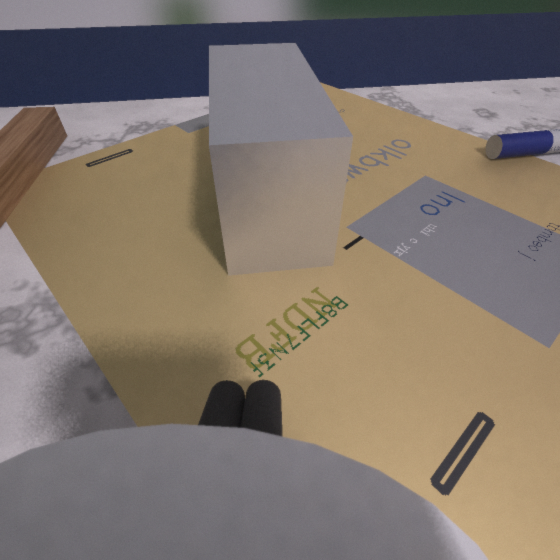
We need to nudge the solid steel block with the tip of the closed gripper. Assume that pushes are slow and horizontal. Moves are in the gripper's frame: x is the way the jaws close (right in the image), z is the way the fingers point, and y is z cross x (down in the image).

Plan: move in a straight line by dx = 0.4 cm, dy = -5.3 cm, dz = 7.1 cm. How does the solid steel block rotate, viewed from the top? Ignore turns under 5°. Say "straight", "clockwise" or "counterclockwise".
straight
